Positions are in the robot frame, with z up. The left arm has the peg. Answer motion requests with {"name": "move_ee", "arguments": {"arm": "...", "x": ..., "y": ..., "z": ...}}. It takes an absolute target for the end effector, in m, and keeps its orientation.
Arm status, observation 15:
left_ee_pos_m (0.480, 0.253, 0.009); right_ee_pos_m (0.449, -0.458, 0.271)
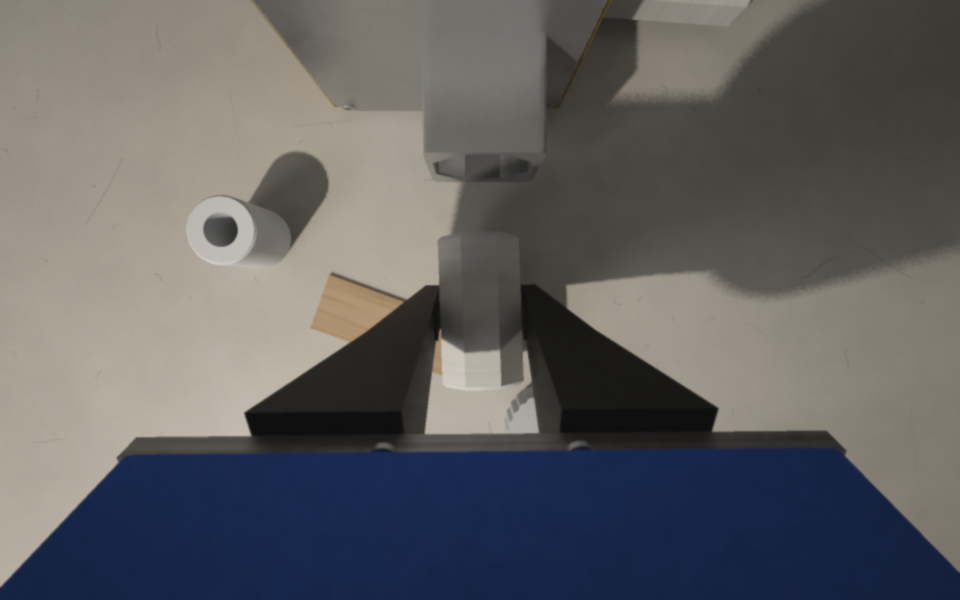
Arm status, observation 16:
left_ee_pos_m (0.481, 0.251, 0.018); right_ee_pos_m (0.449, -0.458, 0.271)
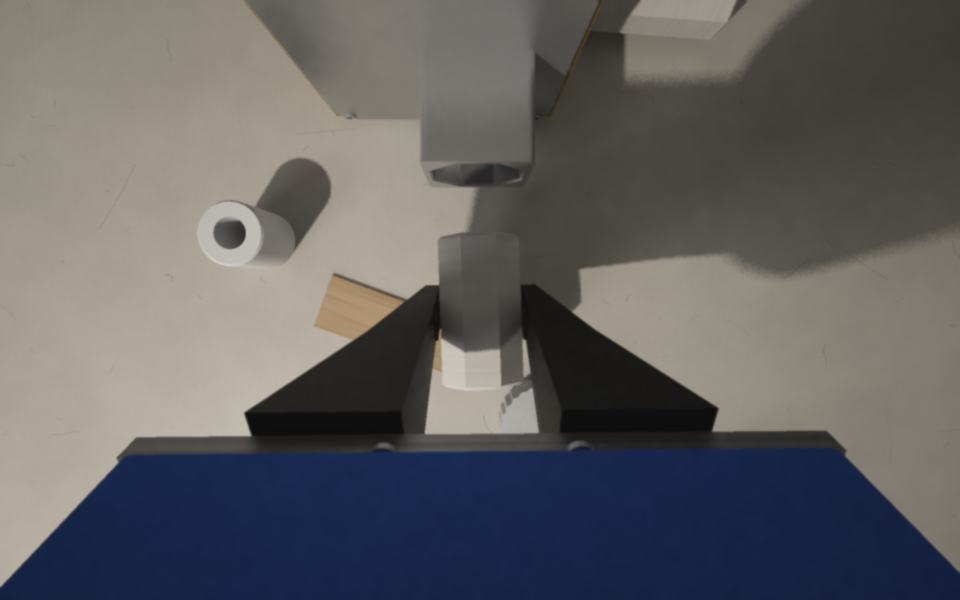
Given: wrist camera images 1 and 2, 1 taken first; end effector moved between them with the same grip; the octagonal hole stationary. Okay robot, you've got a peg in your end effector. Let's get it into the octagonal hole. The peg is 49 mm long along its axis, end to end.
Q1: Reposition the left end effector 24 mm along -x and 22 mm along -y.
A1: {"name": "move_ee", "arguments": {"arm": "left", "x": 0.457, "y": 0.229, "z": 0.018}}

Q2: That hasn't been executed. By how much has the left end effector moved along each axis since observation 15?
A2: (0.001, -0.002, 0.009)

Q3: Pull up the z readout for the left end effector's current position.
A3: 0.018
